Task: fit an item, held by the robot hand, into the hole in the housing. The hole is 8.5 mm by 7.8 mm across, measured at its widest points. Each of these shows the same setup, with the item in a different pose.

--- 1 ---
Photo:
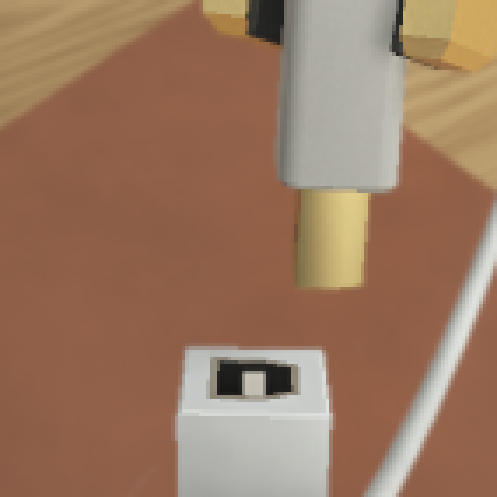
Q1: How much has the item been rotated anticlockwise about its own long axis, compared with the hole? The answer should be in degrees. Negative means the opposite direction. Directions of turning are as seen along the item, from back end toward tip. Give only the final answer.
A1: +1

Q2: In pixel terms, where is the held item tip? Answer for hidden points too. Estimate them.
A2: [325, 277]

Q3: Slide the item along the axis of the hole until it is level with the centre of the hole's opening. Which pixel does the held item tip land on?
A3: [323, 344]

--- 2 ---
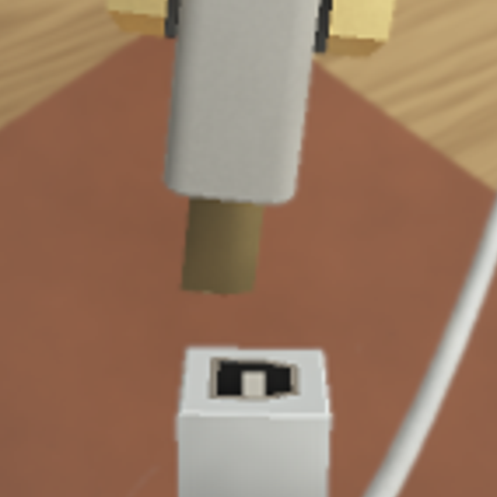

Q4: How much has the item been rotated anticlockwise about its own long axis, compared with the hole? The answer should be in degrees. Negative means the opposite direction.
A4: 0

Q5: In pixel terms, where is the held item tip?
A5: [218, 276]

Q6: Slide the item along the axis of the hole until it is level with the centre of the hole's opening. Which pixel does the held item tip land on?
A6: [216, 377]

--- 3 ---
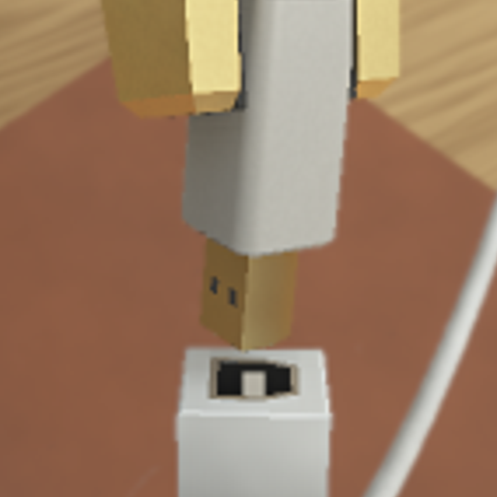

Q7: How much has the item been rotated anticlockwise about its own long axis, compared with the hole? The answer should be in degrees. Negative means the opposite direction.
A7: +35

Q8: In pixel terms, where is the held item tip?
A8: [247, 333]

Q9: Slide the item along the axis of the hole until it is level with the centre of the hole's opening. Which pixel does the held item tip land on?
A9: [247, 360]

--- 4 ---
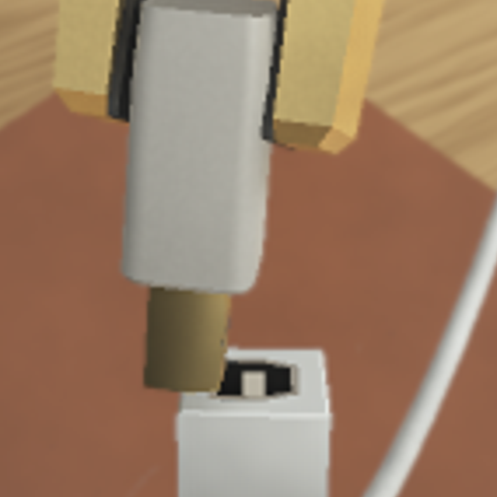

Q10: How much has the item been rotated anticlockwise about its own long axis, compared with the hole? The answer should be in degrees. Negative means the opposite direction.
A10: -5

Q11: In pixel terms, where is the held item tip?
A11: [186, 376]

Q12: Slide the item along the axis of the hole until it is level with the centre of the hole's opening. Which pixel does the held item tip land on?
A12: [186, 403]

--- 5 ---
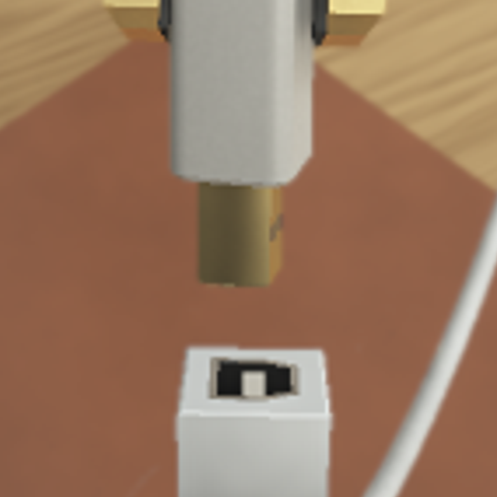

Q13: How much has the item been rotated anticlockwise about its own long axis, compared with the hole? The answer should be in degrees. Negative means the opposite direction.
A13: -13

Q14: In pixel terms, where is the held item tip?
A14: [241, 274]

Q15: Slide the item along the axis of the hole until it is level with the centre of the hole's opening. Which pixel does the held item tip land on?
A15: [240, 365]

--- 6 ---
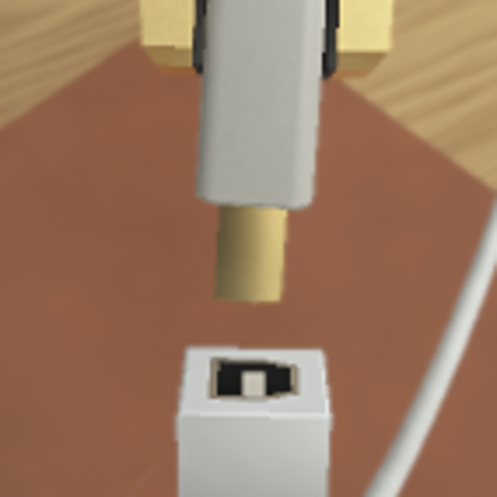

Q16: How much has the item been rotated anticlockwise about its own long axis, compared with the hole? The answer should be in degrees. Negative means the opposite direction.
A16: -3

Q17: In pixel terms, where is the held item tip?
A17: [248, 291]

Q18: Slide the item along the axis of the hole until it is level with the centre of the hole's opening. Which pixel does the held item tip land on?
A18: [247, 332]

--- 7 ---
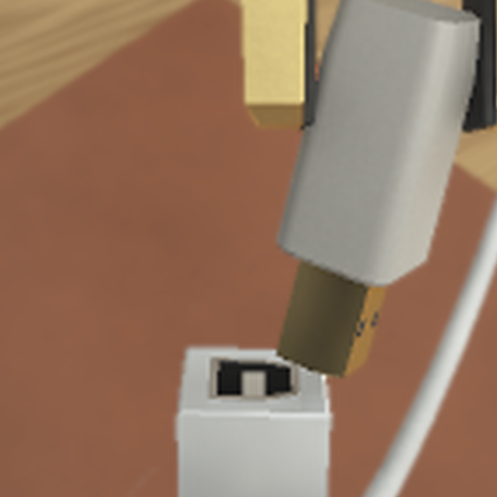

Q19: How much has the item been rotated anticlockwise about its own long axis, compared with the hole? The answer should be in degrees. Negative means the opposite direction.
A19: -29

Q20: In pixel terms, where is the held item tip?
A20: [323, 359]

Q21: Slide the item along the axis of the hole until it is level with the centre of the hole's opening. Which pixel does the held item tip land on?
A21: [321, 388]

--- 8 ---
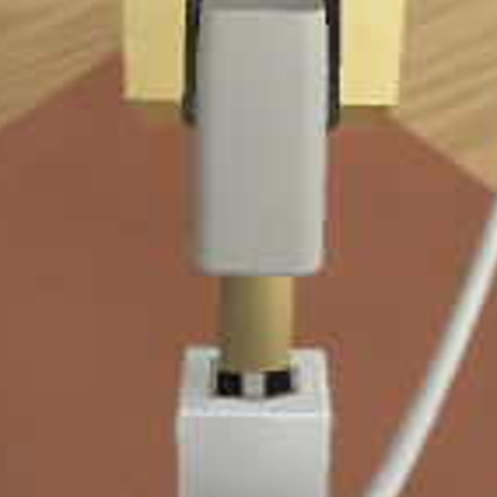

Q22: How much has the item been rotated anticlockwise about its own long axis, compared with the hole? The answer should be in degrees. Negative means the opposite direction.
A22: 0

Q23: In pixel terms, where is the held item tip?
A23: [254, 358]

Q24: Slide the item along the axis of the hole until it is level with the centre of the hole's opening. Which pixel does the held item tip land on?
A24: [254, 379]
